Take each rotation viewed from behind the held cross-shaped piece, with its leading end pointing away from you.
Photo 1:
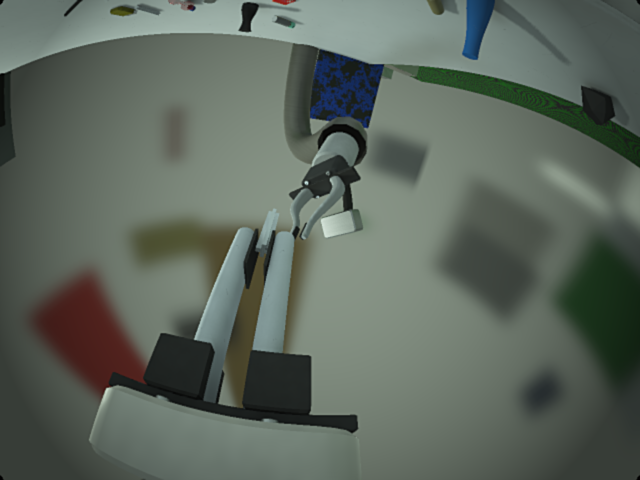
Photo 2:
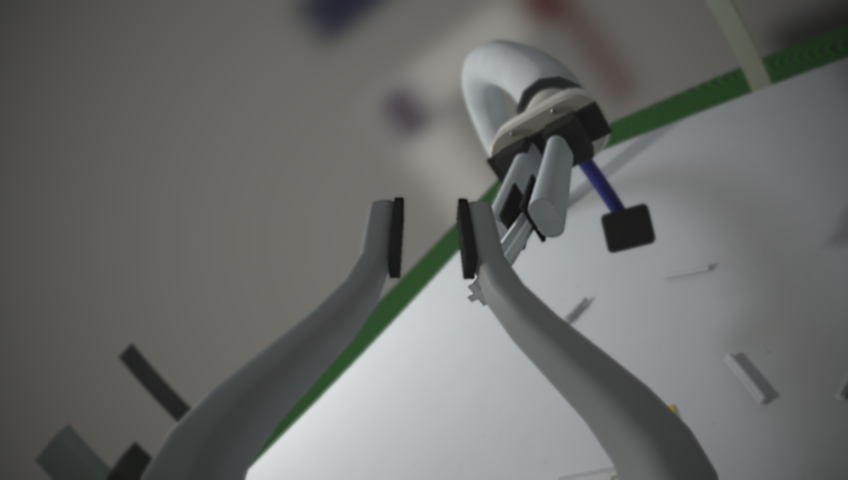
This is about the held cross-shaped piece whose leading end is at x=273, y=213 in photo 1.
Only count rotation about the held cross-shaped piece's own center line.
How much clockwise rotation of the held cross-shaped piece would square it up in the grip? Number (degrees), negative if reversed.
-10
